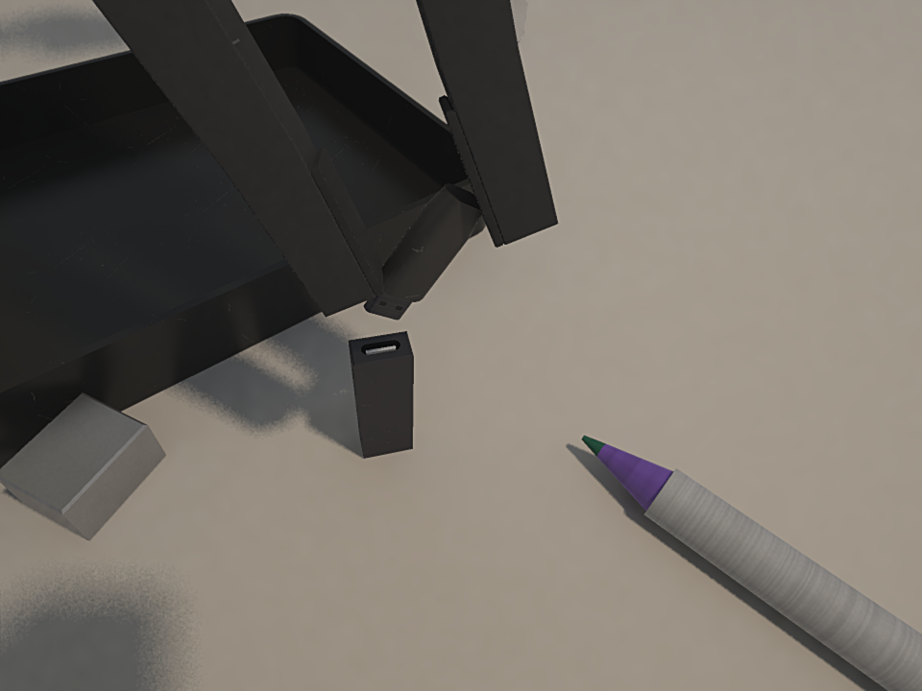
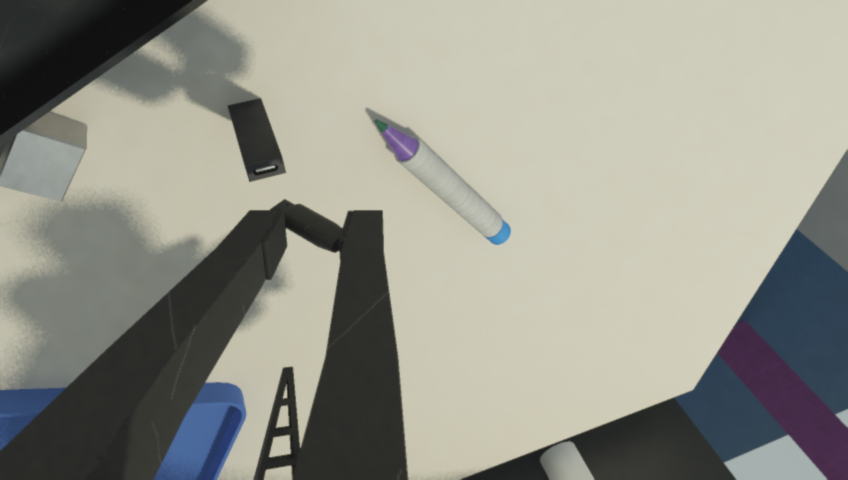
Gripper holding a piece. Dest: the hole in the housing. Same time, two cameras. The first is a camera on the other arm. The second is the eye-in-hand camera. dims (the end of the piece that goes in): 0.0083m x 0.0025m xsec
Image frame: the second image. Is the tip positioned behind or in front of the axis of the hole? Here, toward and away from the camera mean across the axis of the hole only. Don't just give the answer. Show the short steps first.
The second image: tip at (277,206), hole at (265,170)
The first image: tip at (381,312), hole at (380,347)
Let g be the gap along the axis, d the offset away from the second image's camera, and s the offset to the right in the second image
s ≈ -0.1 mm
In the second image it looks 12.9 mm out along the axis: 0.6 g + 0.8 d = 12.9
In the first image it looks 6.8 mm out along the axis: 0.63 g - 0.77 d + 0.13 s = 6.8
Solving: g = 15.9 mm, d = 4.2 mm
Answer: Behind

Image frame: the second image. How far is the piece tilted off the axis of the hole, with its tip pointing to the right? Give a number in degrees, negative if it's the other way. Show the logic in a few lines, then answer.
Tip at (277,206)
20 mm back along its center line: (318,230)
If it were straight, that would be at (289,245)
The difference has a component of 32.5 px to the right
At about 3.14 px/mm, that's 32.5 / 3.14 = 10.4 mm
Its tail end leans asin(10.4 / 20) = 31° that way, so its tip points to the left
Answer: -31
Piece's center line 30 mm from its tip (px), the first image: (465,196)
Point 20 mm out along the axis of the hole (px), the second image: (277,205)
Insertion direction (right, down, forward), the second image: [-0.36, -0.66, 0.66]
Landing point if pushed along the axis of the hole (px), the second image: (268,178)
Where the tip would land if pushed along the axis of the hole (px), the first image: (384,361)

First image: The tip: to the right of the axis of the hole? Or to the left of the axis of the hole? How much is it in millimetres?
Right, 0.6 mm
